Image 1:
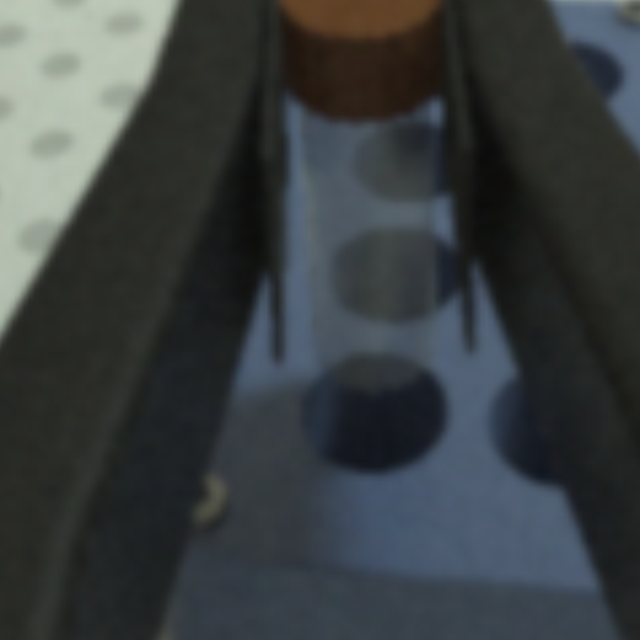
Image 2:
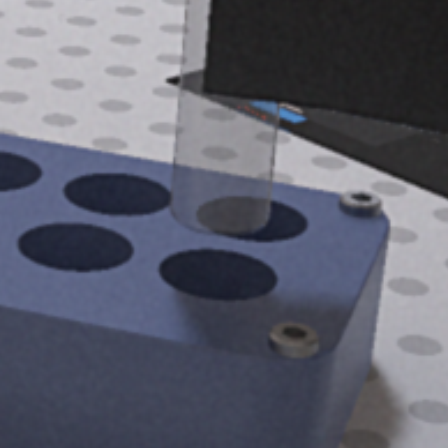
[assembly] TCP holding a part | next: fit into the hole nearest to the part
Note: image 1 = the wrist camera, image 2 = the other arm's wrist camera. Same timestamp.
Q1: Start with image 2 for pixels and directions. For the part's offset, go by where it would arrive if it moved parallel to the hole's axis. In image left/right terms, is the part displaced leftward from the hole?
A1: Yes
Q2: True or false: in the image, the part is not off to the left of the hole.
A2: False
